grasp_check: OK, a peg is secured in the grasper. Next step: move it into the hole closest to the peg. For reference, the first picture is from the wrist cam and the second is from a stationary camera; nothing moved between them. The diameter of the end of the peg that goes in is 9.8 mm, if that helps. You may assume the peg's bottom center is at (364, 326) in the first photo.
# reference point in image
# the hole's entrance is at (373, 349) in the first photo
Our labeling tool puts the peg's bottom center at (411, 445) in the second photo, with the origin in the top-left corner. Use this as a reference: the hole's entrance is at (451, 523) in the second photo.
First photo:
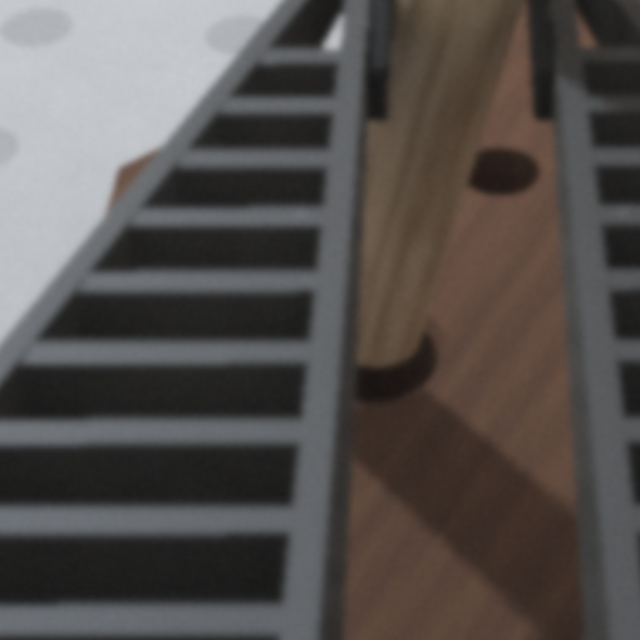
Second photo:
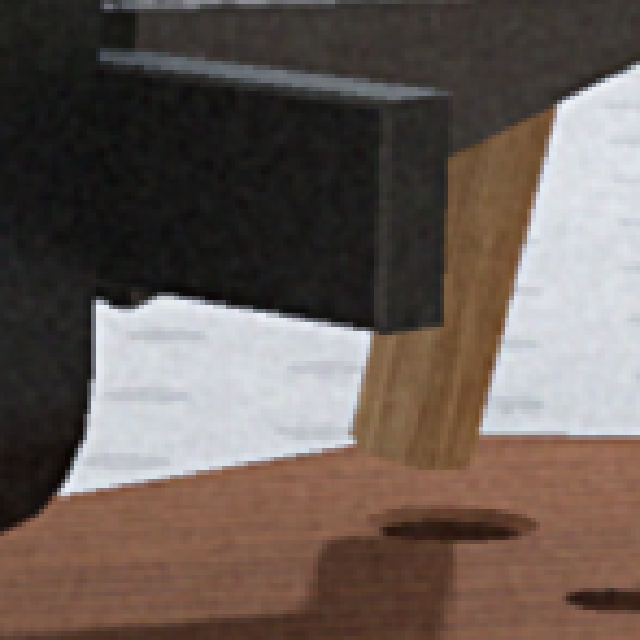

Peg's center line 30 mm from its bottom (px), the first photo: (446, 42)
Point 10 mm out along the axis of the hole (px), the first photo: (369, 262)
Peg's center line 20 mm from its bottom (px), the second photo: (469, 200)
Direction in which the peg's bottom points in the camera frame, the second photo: [-0.18, 0.89, 0.42]
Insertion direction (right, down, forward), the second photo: [-0.01, 0.96, 0.26]
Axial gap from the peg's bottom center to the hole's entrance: 0.7 cm
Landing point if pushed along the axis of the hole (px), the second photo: (408, 530)
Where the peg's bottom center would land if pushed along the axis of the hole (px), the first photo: (366, 384)
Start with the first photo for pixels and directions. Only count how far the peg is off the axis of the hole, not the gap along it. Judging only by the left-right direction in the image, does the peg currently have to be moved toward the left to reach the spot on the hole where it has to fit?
No
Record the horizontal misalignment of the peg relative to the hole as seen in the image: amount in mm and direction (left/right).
1 mm left
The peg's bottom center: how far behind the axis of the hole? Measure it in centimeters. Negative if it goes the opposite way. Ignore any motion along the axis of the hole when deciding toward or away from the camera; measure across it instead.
-0.4
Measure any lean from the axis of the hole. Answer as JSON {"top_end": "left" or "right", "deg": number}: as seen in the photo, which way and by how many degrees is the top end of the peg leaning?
{"top_end": "right", "deg": 14}
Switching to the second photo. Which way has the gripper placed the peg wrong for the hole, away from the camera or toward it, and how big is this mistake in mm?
Toward the camera, 3 mm.
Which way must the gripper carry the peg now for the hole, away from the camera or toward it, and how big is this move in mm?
Away from the camera, 3 mm.
